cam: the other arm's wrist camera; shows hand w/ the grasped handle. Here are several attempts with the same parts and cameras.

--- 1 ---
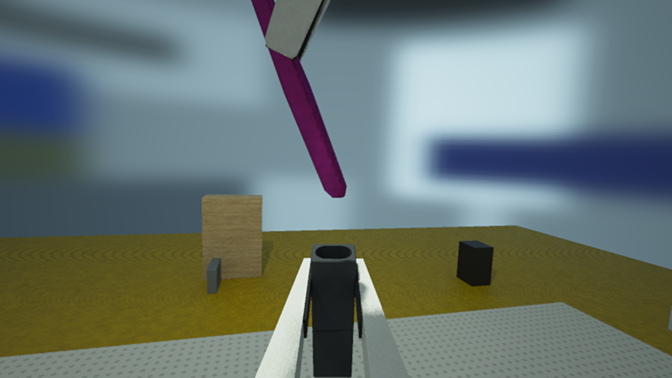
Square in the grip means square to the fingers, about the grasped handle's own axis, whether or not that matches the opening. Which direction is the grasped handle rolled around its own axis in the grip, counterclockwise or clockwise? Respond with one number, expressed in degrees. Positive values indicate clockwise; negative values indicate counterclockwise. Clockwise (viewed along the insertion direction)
27
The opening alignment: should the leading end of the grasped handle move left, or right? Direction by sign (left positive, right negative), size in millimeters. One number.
1.8
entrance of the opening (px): (333, 252)

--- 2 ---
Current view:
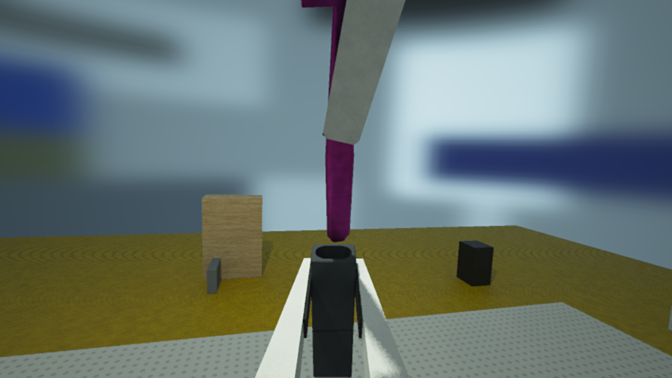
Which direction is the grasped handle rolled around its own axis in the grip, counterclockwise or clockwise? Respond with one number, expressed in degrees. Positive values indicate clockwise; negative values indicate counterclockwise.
-11
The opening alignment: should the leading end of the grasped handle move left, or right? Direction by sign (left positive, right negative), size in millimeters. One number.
1.9
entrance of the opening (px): (333, 252)

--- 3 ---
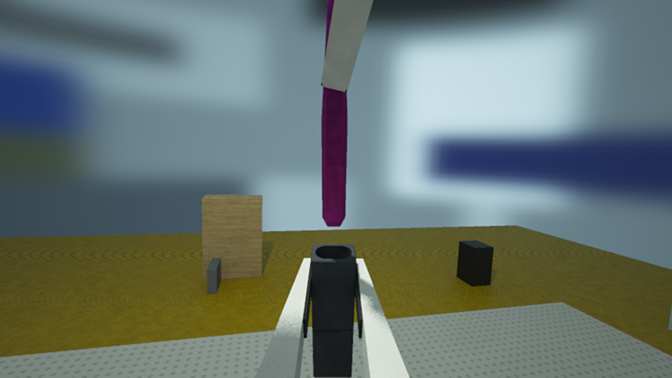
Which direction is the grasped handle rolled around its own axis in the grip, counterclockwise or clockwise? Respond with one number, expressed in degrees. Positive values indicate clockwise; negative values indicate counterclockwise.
0
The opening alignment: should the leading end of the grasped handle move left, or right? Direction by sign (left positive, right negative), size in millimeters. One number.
0.0
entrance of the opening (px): (333, 252)

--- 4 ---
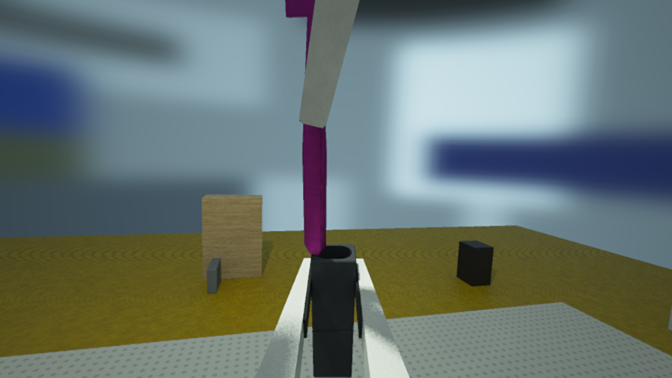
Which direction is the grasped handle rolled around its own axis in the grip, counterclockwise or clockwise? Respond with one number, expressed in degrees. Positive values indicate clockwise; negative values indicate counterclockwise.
21
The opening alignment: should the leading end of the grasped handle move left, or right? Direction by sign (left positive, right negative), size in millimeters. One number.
-7.7
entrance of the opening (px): (333, 252)

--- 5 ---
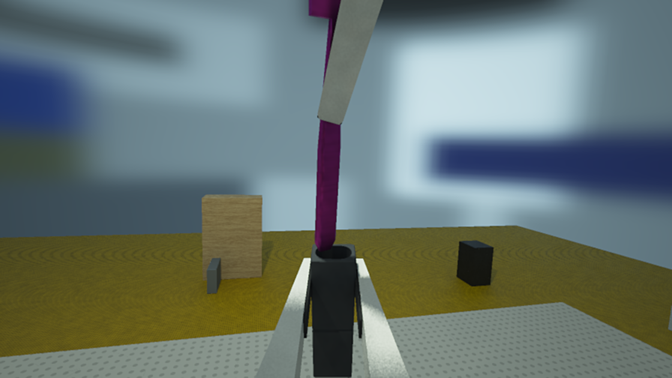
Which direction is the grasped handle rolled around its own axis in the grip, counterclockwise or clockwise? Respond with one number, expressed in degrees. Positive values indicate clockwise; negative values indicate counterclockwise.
-32
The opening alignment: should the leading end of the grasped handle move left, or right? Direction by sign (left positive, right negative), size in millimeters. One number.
-3.7
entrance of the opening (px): (333, 252)

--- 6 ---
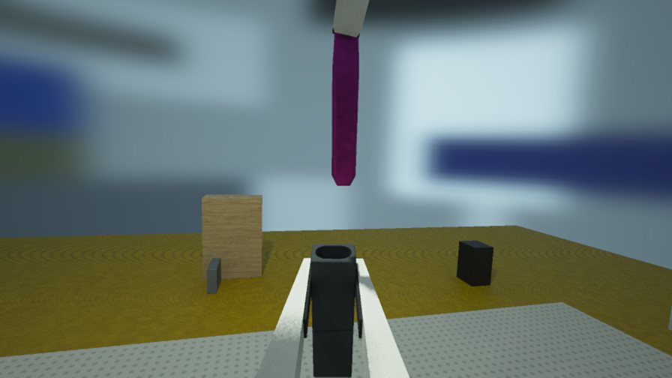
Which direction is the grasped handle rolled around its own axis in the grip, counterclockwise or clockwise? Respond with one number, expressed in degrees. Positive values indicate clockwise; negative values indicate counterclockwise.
0
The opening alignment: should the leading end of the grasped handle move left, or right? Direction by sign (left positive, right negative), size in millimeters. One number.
3.7
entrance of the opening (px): (333, 252)

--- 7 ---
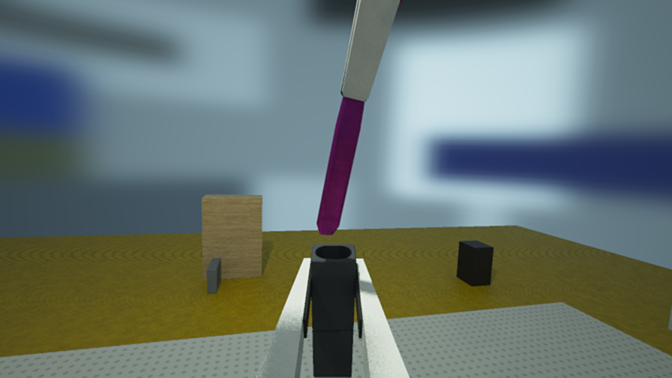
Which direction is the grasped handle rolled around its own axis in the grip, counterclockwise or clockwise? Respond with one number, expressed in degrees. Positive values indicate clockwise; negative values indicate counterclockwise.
-13
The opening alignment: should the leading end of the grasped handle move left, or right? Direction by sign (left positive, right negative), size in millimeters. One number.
-3.1
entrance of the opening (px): (333, 252)

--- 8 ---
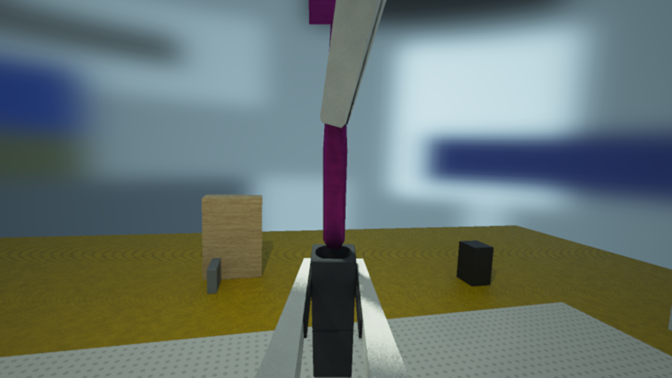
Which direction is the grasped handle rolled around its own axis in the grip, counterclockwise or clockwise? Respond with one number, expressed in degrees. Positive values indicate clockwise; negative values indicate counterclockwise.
-6
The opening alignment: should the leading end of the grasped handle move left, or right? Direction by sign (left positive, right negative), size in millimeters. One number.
0.1
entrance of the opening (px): (333, 252)
